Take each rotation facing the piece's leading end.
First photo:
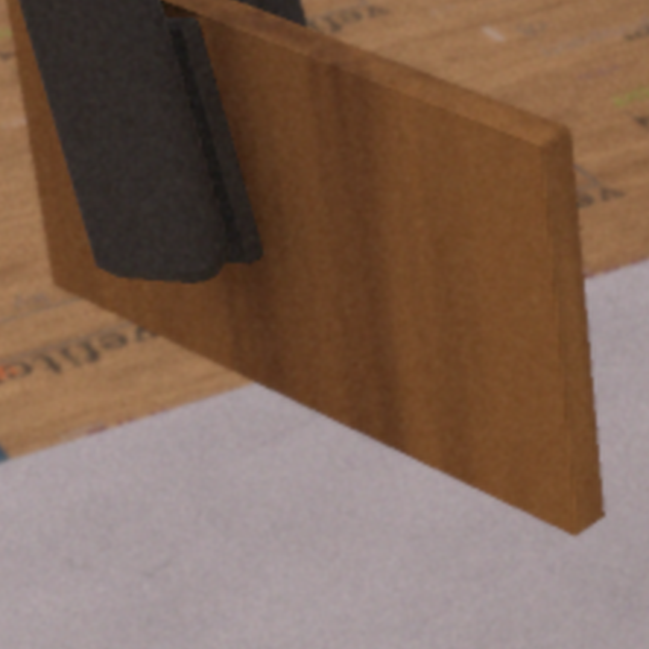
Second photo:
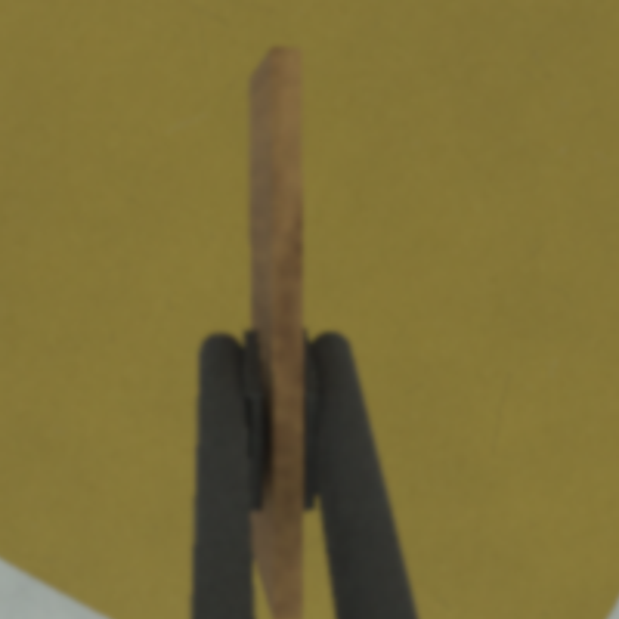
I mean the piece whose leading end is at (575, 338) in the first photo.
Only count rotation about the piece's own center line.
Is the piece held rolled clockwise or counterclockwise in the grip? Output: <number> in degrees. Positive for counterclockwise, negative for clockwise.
3

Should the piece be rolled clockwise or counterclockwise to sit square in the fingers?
clockwise
